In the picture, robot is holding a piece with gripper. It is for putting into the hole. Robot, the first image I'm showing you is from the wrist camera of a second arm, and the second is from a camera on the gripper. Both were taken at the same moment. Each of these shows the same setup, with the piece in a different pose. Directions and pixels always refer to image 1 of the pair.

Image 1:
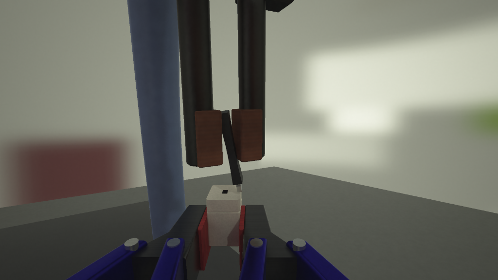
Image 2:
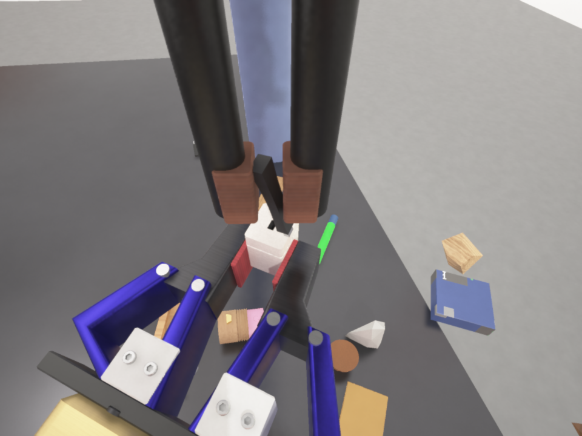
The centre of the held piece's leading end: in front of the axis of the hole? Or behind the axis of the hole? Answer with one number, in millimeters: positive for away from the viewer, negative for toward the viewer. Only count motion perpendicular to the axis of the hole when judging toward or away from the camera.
-2
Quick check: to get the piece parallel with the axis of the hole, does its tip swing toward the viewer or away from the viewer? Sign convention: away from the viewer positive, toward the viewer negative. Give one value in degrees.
-7
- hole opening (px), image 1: (225, 191)
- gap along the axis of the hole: 1 mm

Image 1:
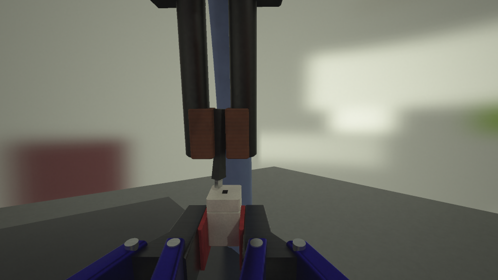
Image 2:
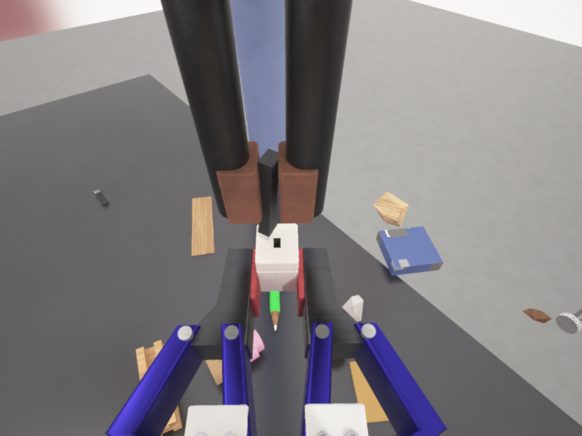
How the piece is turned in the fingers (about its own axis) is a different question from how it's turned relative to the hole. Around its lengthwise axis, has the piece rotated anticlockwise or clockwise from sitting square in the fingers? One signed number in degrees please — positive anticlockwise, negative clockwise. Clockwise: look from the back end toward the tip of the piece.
-27
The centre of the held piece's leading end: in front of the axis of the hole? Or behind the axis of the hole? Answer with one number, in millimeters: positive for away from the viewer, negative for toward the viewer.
2
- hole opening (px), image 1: (225, 191)
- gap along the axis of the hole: 2 mm

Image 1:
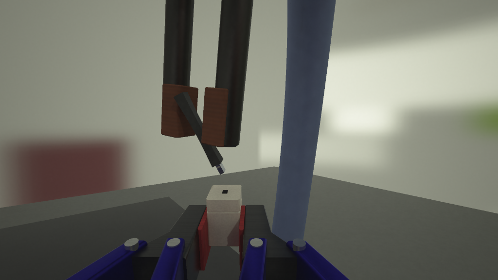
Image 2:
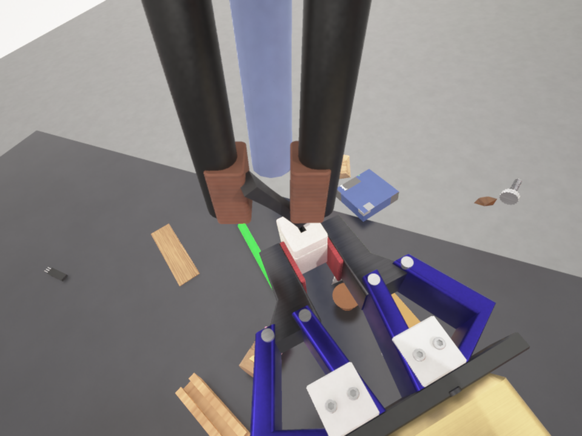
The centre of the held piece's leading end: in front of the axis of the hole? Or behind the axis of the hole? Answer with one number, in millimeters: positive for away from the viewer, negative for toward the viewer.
-5
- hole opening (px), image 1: (225, 191)
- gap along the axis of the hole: 12 mm

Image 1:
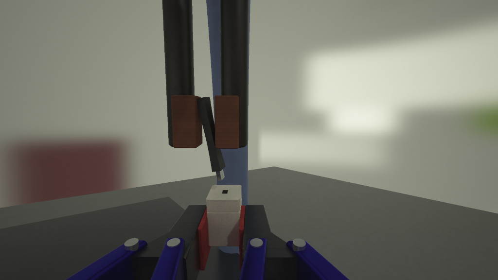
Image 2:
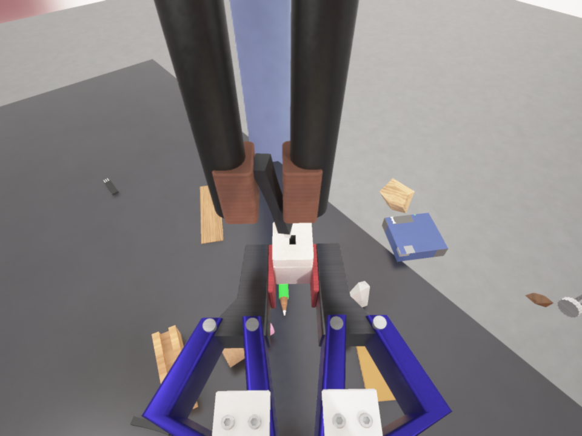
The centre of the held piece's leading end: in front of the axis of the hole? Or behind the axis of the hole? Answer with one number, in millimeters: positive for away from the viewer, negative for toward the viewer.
-1
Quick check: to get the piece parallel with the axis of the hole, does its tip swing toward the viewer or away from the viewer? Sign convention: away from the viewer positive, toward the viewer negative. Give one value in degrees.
2
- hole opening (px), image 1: (225, 191)
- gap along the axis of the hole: 7 mm

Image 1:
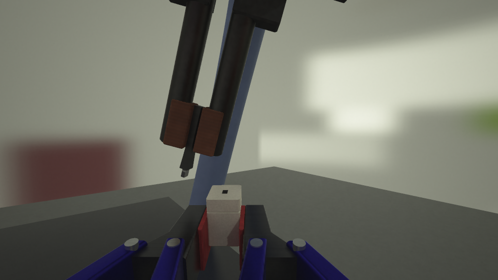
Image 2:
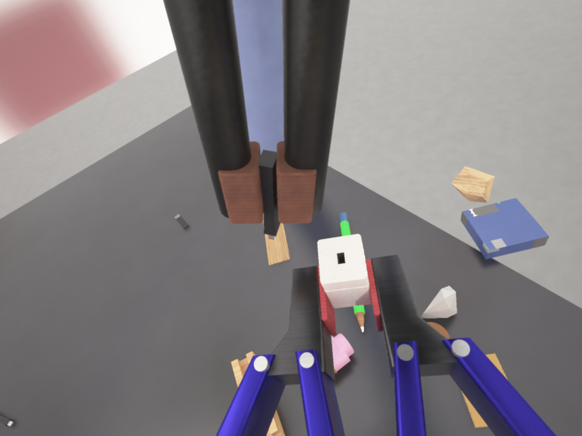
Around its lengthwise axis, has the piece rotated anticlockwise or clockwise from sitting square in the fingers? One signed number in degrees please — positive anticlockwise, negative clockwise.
-15
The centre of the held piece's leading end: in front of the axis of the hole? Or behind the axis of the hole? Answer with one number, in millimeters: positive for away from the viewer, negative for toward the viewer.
16
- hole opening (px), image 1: (225, 191)
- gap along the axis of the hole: 4 mm

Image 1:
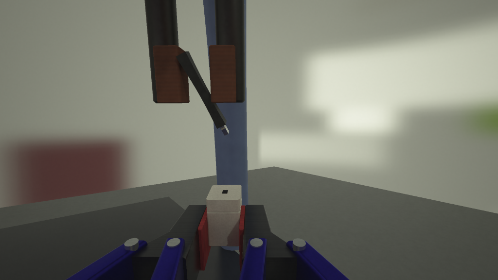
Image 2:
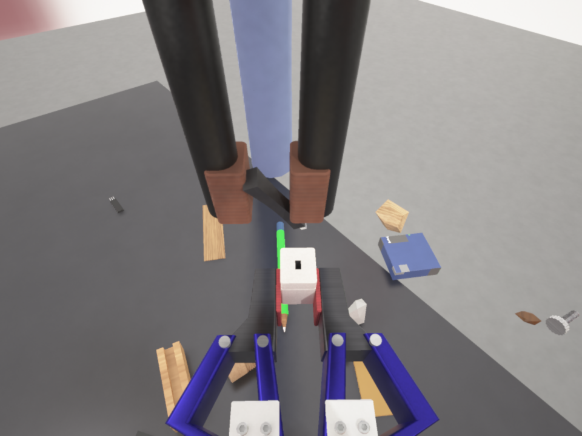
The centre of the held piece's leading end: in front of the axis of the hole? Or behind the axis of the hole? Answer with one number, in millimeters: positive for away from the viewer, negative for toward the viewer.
1
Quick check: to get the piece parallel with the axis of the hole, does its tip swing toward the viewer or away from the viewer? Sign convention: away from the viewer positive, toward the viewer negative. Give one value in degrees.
-10
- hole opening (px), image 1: (225, 191)
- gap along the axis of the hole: 29 mm
